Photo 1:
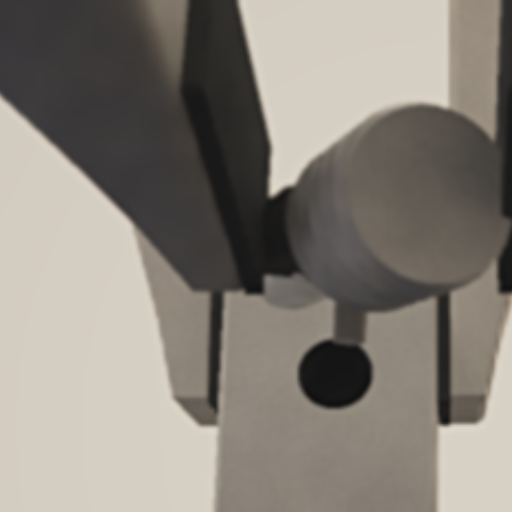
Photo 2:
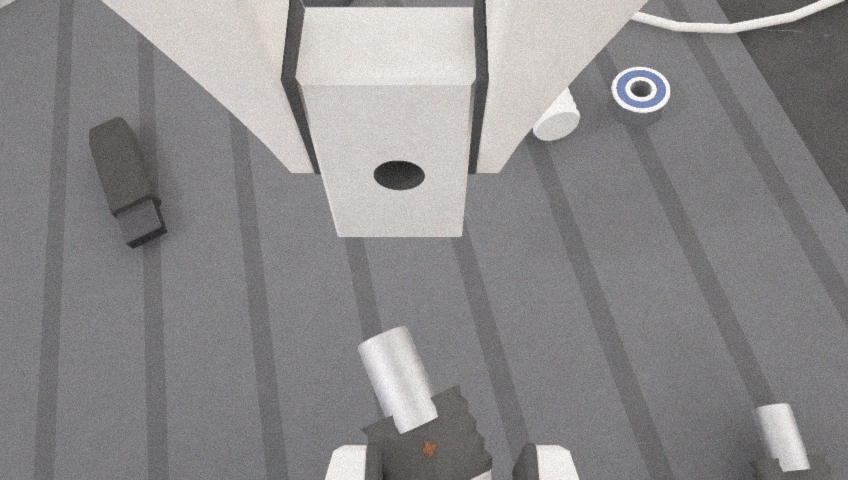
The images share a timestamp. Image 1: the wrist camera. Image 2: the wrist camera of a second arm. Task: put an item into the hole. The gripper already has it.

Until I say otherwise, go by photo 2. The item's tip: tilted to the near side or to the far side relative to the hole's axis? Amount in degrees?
14° to the near side

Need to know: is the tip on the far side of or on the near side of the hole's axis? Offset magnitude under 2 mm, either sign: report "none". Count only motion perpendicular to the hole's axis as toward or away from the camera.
none

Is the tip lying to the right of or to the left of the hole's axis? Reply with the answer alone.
left
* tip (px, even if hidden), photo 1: (288, 269)
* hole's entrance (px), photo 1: (335, 373)
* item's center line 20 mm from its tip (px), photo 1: (352, 236)
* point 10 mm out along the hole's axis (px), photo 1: (327, 343)
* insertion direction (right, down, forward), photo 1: [-0.01, 0.31, 0.95]
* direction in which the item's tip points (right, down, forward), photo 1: [-0.41, 0.04, 0.91]
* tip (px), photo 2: (381, 336)
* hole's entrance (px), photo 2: (399, 175)
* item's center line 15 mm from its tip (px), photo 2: (419, 426)
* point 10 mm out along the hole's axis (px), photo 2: (397, 222)
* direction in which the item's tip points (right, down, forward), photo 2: [-0.40, -0.89, 0.21]
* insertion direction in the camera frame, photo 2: [0.00, -0.87, 0.49]
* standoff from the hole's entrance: 31.0 mm
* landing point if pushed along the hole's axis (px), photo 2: (388, 176)
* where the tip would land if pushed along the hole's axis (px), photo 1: (319, 375)
